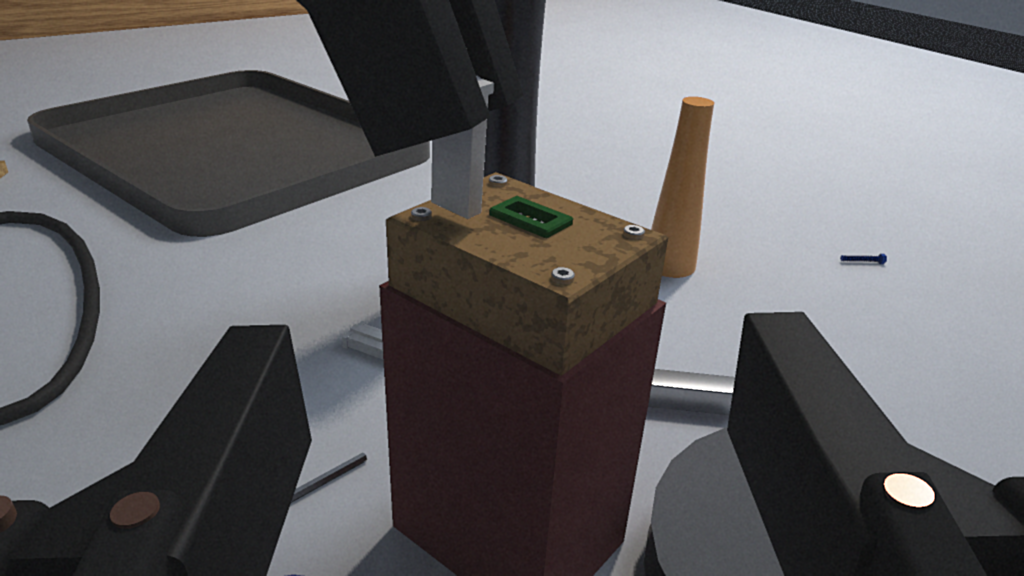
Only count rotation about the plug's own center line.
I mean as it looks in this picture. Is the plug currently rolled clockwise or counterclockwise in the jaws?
Clockwise
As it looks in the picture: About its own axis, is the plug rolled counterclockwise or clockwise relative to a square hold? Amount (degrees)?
16° clockwise
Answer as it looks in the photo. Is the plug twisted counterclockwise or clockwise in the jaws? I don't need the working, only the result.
Clockwise
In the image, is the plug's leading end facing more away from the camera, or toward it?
Away
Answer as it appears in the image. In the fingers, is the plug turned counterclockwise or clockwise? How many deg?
16° clockwise
